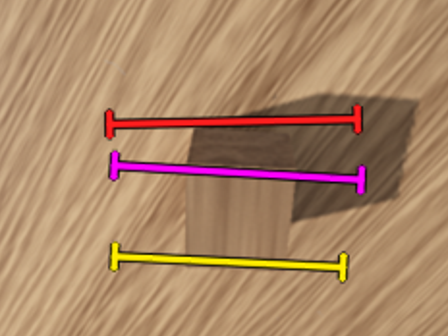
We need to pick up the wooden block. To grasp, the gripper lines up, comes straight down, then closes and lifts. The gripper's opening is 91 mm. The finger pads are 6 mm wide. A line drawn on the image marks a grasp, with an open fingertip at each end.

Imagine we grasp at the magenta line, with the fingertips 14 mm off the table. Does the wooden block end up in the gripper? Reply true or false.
true
